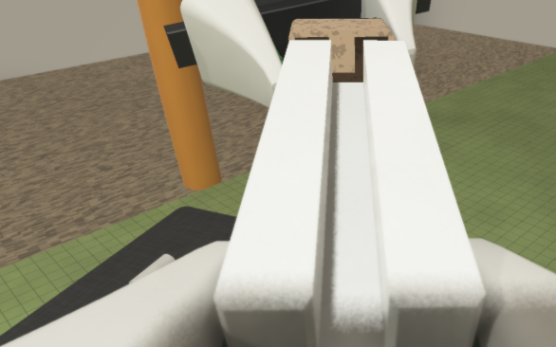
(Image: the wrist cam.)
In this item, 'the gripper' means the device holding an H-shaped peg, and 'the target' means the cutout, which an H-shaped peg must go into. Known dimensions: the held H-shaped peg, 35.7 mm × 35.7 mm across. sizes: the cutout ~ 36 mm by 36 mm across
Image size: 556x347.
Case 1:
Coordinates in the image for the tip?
(348, 96)
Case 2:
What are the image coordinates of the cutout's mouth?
(342, 86)
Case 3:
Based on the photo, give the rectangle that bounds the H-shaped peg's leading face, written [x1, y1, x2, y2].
[295, 43, 398, 142]
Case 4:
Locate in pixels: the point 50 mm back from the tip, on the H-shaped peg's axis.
(349, 170)
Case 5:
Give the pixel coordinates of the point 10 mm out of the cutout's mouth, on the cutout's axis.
(344, 93)
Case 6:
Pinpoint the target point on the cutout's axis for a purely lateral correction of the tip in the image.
(347, 114)
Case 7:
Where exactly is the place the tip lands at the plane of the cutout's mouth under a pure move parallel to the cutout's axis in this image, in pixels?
(343, 70)
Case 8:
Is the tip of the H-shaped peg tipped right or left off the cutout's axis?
Right
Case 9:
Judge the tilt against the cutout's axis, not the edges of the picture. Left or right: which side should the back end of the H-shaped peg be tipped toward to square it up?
Right
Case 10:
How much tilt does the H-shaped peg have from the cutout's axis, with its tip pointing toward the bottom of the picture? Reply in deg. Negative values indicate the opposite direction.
-5
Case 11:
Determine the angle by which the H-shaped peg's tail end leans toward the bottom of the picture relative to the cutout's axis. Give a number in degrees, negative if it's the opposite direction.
5
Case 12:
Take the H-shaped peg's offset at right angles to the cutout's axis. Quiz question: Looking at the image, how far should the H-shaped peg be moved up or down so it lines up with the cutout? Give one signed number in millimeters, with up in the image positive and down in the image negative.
-6.0 mm
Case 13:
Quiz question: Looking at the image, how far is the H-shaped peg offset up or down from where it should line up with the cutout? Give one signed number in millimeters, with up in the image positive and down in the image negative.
+6.0 mm
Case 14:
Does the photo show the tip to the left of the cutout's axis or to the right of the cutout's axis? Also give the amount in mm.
Right, 0.2 mm
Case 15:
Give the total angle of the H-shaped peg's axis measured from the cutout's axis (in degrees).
6 degrees
